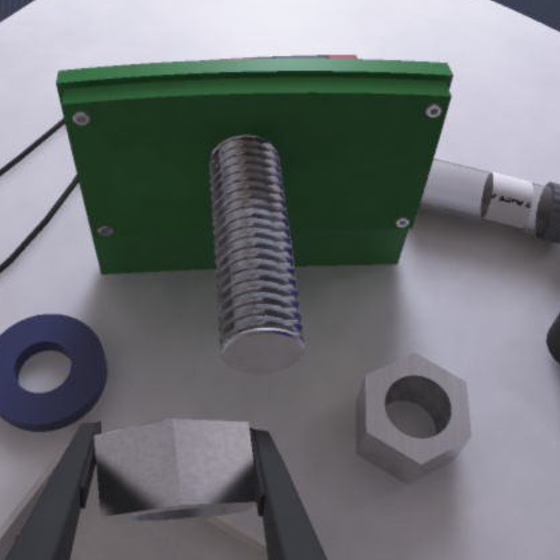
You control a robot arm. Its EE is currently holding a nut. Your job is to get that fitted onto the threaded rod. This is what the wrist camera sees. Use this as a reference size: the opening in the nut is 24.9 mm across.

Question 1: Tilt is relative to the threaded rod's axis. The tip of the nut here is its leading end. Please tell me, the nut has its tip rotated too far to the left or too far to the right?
Too far to the left.
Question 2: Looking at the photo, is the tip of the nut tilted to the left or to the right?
To the left.
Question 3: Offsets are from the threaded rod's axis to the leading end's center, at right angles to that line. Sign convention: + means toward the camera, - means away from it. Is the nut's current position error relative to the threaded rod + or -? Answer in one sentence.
The error is -.
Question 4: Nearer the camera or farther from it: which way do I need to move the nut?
Nearer the camera.
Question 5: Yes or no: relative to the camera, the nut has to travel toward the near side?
Yes
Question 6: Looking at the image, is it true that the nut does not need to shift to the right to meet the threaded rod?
No
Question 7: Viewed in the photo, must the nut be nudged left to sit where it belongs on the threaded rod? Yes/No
No
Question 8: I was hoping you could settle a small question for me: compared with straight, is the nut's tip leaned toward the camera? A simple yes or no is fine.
Yes
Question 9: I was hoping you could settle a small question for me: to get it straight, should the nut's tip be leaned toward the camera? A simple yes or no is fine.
No
